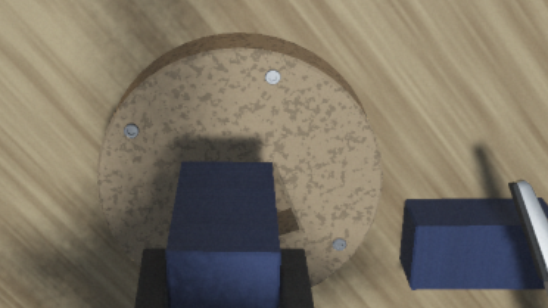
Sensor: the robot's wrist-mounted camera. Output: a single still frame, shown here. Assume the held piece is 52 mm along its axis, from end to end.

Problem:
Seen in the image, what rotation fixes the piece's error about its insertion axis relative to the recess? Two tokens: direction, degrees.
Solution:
anticlockwise 22

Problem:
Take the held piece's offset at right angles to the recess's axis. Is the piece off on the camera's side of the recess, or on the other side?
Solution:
the camera's side

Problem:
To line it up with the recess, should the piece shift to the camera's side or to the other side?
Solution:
the other side

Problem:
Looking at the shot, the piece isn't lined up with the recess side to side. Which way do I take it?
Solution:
Right

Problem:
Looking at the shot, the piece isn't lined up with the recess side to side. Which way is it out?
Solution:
Left

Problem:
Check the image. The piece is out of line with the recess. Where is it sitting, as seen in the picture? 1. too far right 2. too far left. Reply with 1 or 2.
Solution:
2
